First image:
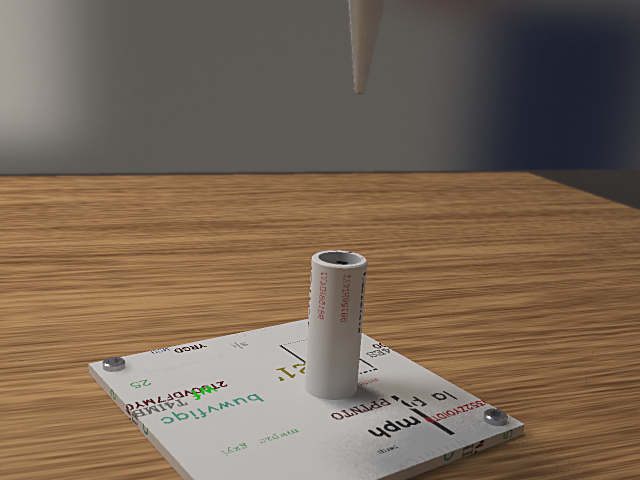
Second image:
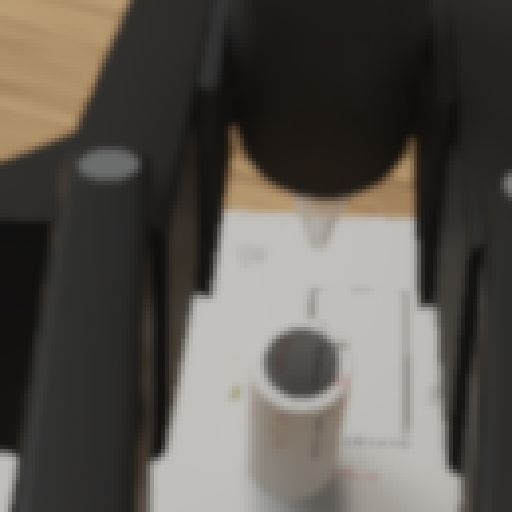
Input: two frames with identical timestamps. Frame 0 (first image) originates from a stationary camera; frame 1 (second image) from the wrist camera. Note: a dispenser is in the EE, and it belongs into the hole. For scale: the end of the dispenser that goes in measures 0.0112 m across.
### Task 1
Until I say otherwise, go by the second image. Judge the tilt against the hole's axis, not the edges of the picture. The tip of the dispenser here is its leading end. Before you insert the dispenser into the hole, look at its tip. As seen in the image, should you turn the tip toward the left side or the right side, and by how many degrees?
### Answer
The left side, 2 degrees
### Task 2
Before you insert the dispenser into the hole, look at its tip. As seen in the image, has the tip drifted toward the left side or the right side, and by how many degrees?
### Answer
The right side, 2 degrees
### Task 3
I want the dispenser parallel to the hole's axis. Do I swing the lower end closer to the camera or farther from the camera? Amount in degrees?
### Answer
3° closer
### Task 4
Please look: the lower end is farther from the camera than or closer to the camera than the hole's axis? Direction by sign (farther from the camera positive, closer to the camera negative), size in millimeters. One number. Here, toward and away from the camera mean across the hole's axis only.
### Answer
-3.2
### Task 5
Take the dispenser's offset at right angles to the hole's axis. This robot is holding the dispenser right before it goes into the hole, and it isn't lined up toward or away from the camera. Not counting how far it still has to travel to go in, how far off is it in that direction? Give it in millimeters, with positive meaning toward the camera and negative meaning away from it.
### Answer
+3.2 mm
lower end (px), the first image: (359, 93)
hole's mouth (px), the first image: (339, 258)
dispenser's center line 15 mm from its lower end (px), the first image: (364, 32)
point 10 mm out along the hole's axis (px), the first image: (342, 222)
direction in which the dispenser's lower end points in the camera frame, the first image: [-0.06, 0.94, 0.33]
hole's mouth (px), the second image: (302, 362)
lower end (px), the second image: (318, 241)
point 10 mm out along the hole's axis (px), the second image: (305, 334)
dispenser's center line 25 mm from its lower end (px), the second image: (323, 147)
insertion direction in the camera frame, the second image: [-0.08, 0.54, 0.84]
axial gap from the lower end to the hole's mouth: 44.5 mm
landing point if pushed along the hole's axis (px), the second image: (300, 383)
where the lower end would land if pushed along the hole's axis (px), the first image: (346, 261)
